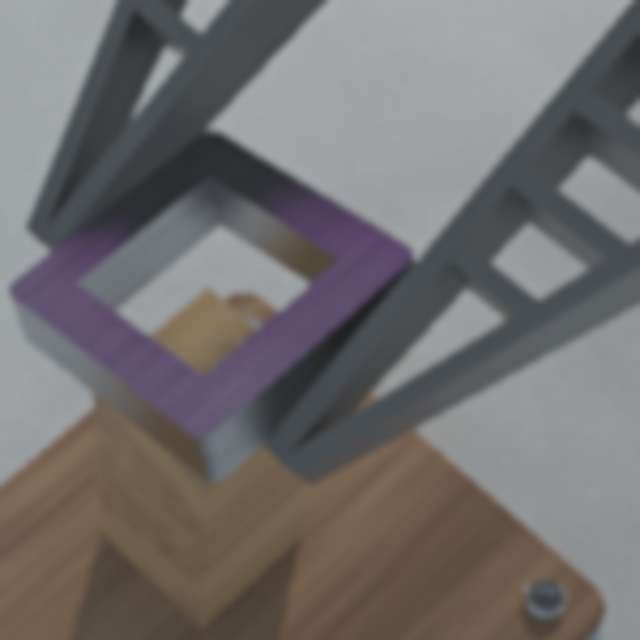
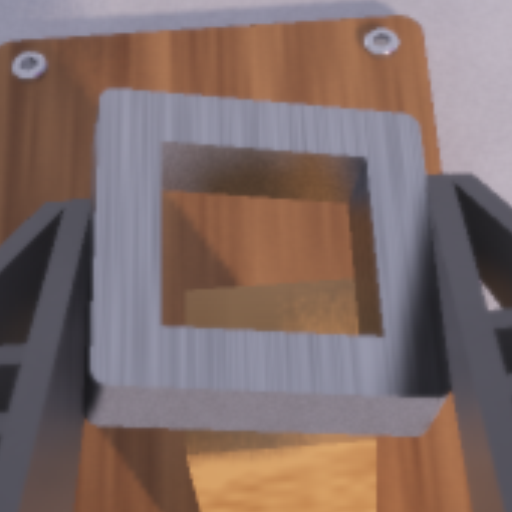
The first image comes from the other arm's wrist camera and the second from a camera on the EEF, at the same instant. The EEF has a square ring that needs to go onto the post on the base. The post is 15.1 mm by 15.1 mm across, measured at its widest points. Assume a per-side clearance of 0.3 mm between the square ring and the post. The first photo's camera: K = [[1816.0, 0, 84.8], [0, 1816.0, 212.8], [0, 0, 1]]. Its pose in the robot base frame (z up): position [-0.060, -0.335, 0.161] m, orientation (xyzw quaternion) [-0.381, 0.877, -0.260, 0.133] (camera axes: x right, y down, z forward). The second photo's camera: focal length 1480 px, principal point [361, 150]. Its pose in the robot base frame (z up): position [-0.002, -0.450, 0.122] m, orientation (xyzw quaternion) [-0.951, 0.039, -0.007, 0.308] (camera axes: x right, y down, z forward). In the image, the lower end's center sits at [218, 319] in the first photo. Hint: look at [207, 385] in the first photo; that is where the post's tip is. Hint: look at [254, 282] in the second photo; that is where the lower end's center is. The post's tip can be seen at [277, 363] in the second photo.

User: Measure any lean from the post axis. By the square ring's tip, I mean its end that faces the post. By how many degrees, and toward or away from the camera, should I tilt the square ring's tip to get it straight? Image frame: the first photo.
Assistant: 10 degrees, away from the camera.

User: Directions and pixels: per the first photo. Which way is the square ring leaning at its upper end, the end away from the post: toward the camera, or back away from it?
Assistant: Back away from it

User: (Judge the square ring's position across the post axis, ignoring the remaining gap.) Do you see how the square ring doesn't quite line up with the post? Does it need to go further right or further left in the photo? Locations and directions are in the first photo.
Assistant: It needs to go further left.

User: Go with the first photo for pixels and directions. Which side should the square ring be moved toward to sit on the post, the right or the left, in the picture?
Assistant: left

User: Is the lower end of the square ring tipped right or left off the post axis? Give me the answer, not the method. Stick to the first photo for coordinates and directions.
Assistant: right

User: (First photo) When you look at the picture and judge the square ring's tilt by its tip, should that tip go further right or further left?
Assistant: The tip should go further left.

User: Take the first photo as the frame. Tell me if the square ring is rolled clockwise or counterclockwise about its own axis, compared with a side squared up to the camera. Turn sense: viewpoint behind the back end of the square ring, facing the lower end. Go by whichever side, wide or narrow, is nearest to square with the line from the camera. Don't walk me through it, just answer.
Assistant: counterclockwise

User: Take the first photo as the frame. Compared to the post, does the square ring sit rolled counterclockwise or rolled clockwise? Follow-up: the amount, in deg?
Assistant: 0°

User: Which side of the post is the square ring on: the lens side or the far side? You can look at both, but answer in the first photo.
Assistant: the lens side

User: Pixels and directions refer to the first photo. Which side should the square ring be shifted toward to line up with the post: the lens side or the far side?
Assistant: the far side
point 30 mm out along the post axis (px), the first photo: [215, 201]
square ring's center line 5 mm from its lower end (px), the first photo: [209, 281]
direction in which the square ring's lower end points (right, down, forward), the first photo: [0.21, 0.68, 0.70]
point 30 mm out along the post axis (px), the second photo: [250, 149]
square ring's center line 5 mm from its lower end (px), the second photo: [266, 246]
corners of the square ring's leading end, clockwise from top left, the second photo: [92, 136], [398, 161], [430, 439], [81, 427]
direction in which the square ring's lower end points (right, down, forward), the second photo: [-0.23, 0.59, 0.77]
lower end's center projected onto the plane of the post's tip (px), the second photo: [265, 363]
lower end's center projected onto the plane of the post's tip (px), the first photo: [214, 392]
